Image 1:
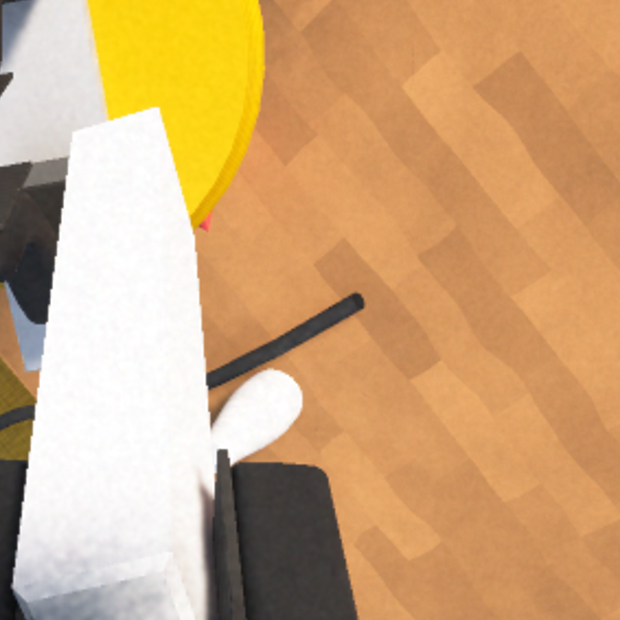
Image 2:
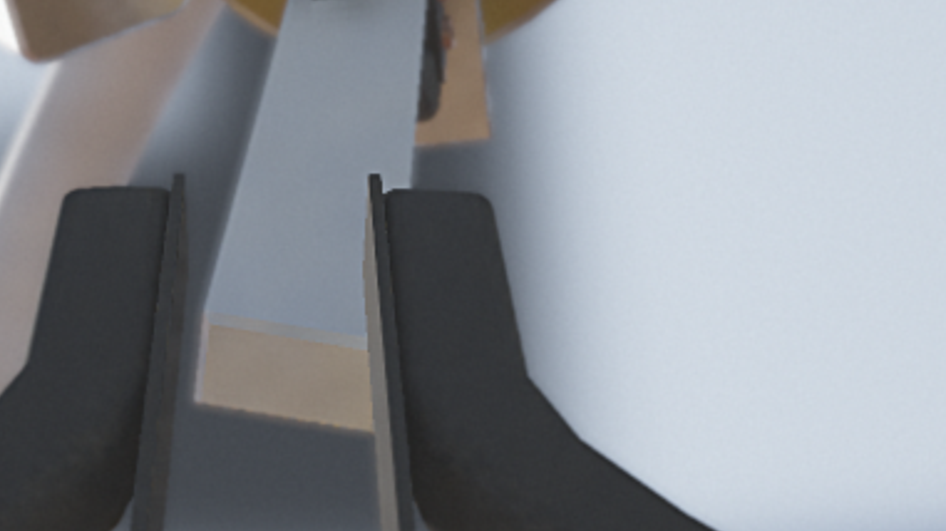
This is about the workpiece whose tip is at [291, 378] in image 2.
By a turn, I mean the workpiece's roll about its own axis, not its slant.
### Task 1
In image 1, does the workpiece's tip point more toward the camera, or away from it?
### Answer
away
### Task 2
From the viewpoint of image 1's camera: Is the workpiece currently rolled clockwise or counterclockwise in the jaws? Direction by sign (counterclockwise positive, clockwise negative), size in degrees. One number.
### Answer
17
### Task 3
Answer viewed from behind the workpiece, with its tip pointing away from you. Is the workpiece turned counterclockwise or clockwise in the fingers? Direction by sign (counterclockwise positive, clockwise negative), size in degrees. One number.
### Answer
17
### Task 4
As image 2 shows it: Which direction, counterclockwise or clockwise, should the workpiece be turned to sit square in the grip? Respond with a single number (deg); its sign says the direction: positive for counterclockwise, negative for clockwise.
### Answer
17
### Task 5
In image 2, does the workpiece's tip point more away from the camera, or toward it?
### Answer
toward
